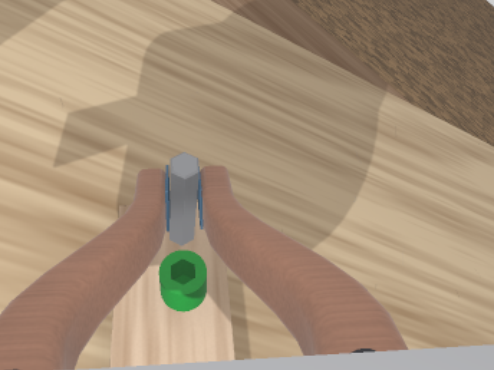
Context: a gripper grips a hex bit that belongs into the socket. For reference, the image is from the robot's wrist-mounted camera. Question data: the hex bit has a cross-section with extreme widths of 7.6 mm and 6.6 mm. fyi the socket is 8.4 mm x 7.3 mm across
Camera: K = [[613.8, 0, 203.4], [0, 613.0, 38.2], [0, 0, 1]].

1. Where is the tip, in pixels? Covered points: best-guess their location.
(181, 233)
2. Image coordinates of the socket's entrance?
(182, 271)
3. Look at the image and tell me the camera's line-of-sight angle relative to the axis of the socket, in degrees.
30
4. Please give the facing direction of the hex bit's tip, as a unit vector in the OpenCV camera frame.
[-0.05, 0.72, 0.69]
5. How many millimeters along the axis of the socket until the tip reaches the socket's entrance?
25 mm
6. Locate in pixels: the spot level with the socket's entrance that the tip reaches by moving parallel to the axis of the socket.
(183, 282)
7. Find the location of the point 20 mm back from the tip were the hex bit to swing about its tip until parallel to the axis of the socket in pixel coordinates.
(179, 187)
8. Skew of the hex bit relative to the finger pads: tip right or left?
Left
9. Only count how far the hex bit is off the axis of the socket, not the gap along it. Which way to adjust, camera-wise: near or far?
Far.
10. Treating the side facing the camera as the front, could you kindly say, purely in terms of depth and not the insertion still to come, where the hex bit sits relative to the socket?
In front of it
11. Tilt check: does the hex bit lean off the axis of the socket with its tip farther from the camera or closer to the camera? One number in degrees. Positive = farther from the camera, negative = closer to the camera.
4
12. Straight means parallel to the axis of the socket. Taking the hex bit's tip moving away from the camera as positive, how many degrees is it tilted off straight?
4°
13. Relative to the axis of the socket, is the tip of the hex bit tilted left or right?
Left
